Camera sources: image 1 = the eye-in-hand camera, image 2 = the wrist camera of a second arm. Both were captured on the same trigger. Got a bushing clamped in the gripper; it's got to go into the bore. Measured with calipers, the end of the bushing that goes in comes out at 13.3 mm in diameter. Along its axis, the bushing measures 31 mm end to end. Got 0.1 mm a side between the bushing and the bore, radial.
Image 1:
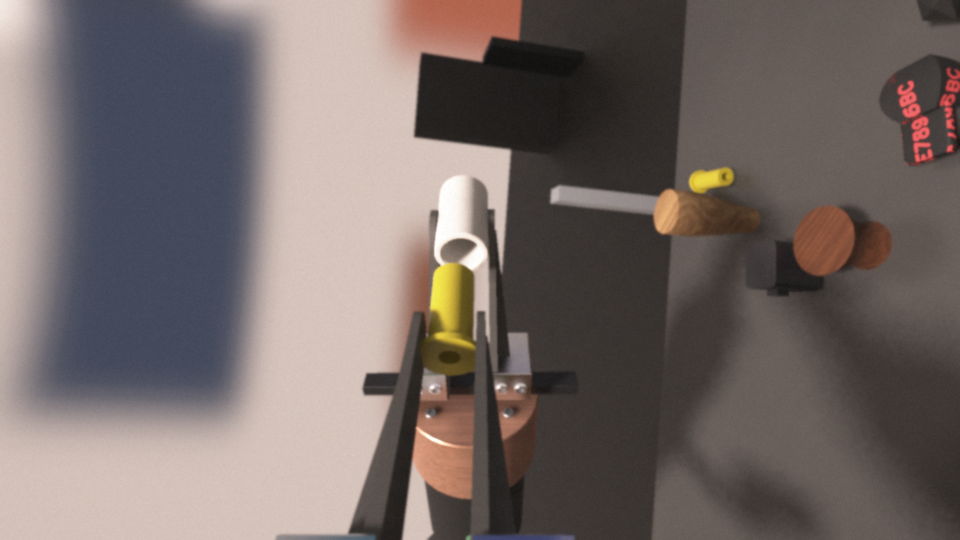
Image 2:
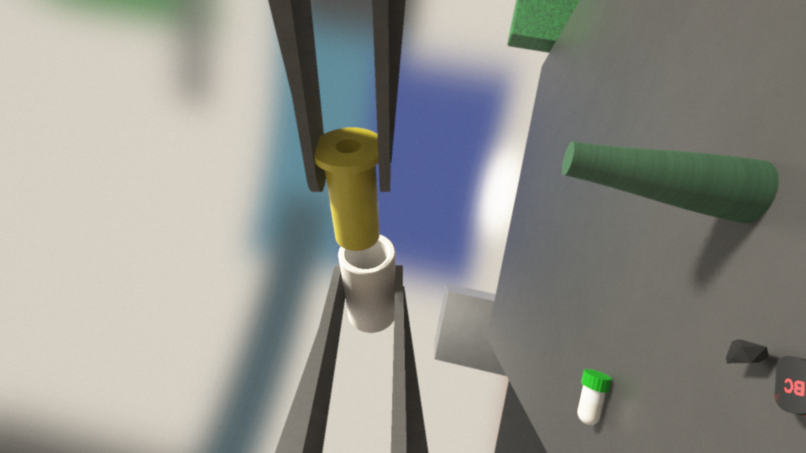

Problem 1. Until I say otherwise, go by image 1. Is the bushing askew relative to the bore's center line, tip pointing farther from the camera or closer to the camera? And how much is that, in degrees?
0°

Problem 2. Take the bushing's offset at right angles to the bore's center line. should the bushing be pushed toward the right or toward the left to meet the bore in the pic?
toward the right

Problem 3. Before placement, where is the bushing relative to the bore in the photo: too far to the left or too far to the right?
It's too far to the left.

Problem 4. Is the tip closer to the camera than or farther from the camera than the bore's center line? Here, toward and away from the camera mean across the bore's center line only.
farther

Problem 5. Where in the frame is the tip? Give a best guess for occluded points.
[454, 277]

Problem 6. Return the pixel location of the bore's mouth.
[461, 254]

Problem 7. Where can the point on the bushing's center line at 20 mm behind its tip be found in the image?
[451, 325]

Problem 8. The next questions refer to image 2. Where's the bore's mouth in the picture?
[367, 251]

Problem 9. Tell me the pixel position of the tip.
[357, 234]

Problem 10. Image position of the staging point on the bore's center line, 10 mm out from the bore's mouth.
[365, 229]

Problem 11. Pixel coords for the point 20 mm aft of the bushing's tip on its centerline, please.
[352, 182]

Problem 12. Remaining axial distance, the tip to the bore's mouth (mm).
9.4 mm

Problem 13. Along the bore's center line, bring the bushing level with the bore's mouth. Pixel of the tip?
[360, 255]

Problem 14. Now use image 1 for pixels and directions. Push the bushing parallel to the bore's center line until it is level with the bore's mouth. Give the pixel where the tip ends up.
[455, 257]
